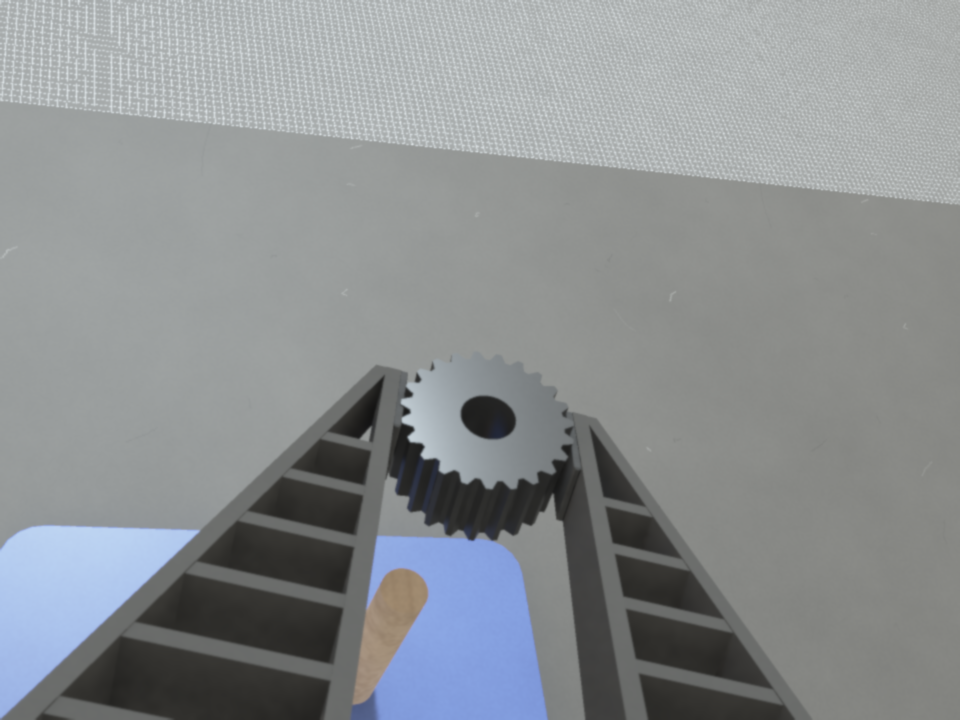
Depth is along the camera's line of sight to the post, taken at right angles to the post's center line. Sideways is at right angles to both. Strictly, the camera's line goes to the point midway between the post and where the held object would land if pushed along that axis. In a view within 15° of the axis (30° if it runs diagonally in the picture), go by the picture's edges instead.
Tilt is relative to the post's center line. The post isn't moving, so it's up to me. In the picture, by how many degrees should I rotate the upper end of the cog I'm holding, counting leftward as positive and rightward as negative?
-7°
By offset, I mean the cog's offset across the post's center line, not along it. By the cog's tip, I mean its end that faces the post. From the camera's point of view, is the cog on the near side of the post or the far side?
The far side.
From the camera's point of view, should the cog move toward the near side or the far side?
Toward the near side.
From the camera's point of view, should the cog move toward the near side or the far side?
Toward the near side.
